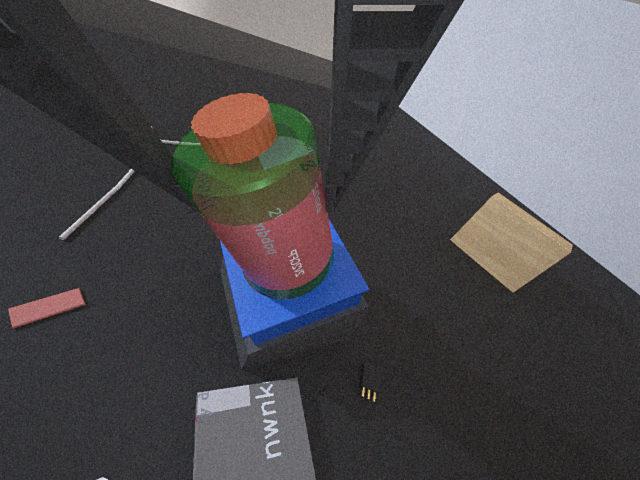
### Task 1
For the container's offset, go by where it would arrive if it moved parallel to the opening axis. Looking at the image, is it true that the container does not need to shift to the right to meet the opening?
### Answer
Yes
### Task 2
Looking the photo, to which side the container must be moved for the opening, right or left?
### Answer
Left
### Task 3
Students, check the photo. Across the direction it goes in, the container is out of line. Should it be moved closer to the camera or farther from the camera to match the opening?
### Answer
Farther
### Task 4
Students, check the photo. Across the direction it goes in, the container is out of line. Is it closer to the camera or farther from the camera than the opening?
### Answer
Closer
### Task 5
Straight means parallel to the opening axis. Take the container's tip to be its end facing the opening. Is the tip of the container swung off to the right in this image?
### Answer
Yes.
